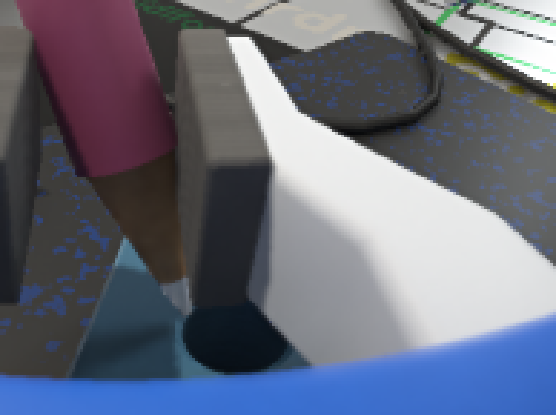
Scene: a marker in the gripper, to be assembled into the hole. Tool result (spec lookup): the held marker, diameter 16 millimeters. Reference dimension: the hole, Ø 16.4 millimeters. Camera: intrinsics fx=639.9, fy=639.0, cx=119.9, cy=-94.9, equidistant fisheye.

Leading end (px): (186, 313)

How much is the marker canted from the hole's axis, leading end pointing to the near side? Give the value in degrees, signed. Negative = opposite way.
19

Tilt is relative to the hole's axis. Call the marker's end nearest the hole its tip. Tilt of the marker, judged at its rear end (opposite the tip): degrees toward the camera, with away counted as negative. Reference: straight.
-19°
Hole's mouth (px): (236, 329)

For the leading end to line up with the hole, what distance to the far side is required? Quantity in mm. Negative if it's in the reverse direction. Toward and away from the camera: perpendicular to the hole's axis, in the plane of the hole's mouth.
-0.5
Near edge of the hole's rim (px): (230, 370)
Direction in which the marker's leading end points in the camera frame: [0.32, 0.93, -0.16]
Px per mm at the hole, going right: 6.5
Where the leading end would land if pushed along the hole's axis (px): (185, 320)

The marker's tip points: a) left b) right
b

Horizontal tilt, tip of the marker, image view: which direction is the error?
Right
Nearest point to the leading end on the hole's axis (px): (238, 322)
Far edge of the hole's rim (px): (241, 292)
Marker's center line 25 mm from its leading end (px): (133, 171)
